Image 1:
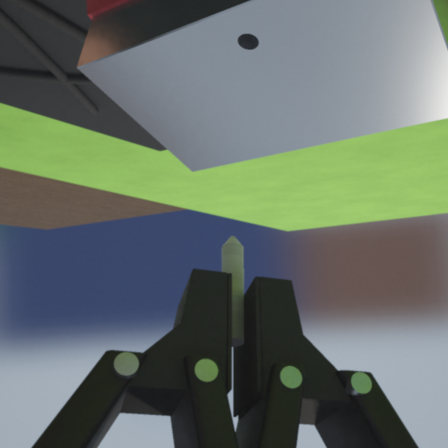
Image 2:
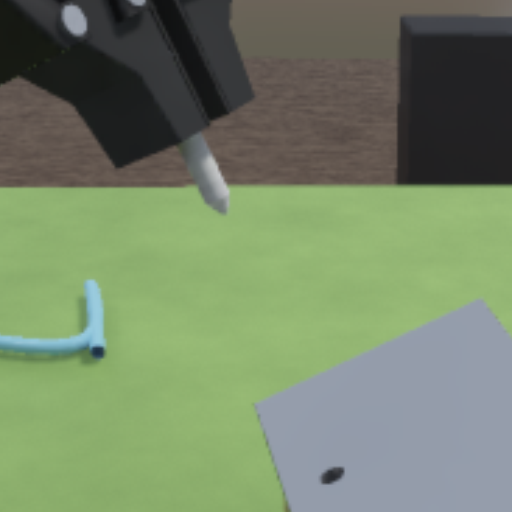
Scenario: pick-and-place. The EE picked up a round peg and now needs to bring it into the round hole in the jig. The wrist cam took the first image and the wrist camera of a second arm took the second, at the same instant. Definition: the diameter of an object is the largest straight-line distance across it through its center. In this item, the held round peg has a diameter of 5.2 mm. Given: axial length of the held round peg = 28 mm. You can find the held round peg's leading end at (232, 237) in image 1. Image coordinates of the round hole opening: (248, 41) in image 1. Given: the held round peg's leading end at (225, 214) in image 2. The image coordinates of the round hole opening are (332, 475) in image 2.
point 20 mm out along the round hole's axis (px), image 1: (237, 98)
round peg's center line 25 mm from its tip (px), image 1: (232, 331)
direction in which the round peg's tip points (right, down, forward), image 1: [0.00, -0.88, 0.48]
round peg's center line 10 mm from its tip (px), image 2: (200, 163)
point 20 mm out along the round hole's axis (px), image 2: (296, 402)
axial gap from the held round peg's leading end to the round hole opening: 60.7 mm
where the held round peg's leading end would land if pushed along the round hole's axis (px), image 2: (342, 461)
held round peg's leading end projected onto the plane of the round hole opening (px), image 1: (264, 46)
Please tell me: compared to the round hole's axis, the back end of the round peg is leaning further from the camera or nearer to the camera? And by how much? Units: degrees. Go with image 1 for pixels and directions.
nearer, 8°
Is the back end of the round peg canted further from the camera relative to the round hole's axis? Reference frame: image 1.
no
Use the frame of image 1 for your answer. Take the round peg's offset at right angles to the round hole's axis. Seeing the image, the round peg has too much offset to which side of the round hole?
The right
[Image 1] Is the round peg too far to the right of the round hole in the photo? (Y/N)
Y
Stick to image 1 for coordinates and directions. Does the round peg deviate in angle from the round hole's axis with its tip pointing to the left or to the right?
left
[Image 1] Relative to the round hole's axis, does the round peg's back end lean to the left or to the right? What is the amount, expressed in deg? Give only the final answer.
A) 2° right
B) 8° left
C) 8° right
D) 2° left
C
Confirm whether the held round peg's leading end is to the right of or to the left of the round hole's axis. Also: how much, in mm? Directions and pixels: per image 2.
right, 3.6 mm
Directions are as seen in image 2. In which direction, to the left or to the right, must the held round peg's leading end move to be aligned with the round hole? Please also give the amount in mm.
left, 3.6 mm
